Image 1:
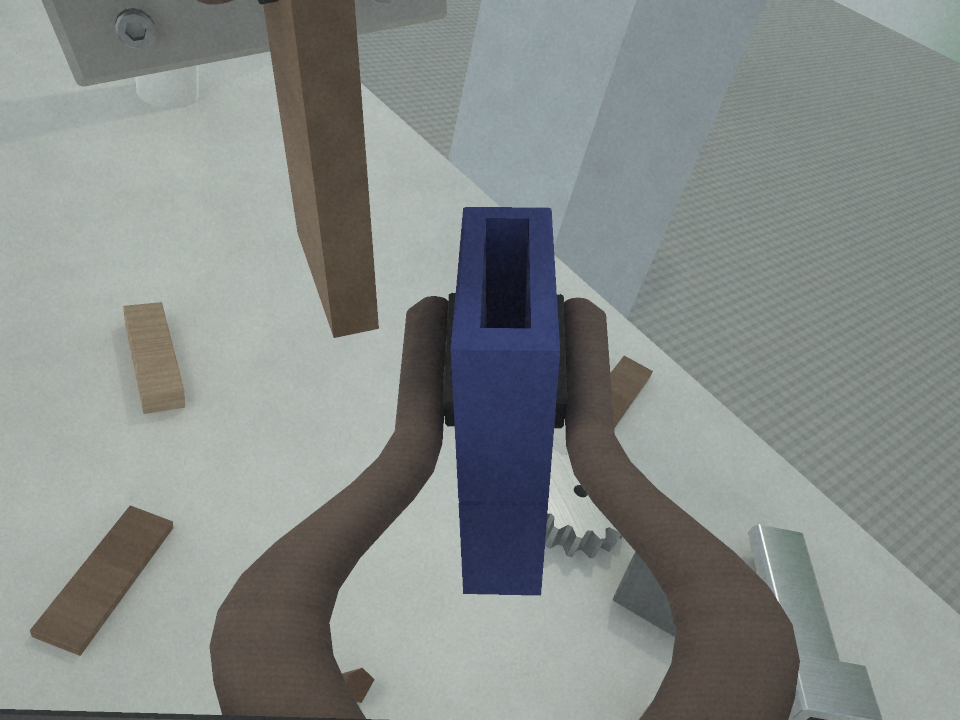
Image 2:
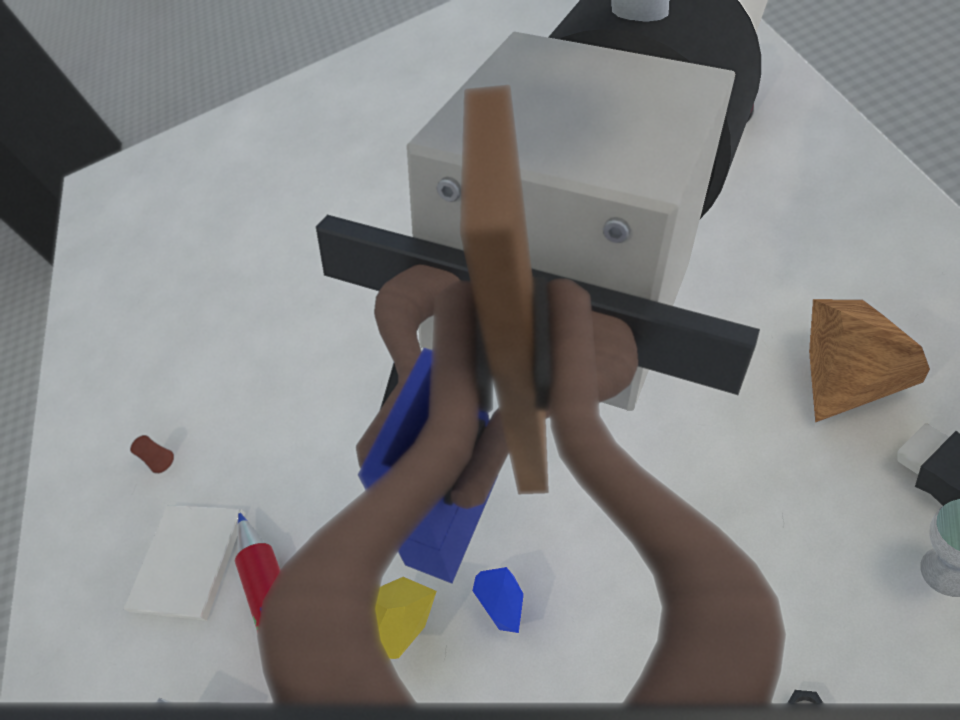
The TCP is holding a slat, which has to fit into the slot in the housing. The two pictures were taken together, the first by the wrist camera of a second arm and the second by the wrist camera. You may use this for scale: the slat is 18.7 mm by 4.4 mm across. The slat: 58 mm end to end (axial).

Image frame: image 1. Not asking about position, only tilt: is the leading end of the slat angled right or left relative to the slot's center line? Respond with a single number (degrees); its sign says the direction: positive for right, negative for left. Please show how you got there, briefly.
Leading end at (335, 278)
20 mm back along its center line: (313, 94)
If it were straight, that would be at (303, 95)
The difference has a component of 10.0 px right
At about 11.61 px/mm, that's 10.0 / 11.61 = 0.9 mm
Its rear end leans asin(0.9 / 20) = 3° that way, so its leading end points left
=> -3
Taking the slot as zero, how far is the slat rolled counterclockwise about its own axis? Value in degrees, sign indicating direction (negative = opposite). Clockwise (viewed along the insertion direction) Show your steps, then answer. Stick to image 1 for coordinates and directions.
Across its leading end, its midline runs from (314, 282) to (356, 275)
Matched to the slot, that would run from (314, 278) to (356, 279)
So it's rolled about 22° counterclockwise
=> 22
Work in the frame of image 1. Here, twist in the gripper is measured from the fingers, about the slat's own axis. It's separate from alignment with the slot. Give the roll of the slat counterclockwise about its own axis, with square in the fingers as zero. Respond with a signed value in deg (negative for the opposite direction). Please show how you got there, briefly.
Across its leading end, its midline runs from (314, 282) to (356, 275)
Square in the fingers, that would run from (314, 282) to (356, 275)
So it's rolled about 0°
=> 0
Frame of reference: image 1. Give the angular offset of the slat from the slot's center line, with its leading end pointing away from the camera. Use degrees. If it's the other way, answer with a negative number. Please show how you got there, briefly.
If it were straight, the slat would be seen about 53° from end-on
It's seen about 53° from end-on
Its rear end leans 53 - 53 = 0°
=> 0
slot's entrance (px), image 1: (506, 268)
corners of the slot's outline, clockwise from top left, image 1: (485, 218), (528, 218), (531, 328), (480, 327)
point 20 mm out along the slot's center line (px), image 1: (508, 86)
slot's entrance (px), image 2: (421, 416)
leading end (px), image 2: (531, 437)
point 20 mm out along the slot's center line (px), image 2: (399, 348)
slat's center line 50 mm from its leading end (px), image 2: (496, 213)
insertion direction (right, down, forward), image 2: [0.08, 0.53, 0.84]
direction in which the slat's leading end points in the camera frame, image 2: [0.13, 0.53, 0.84]
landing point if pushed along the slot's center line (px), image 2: (531, 438)
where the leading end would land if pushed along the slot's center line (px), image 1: (335, 281)
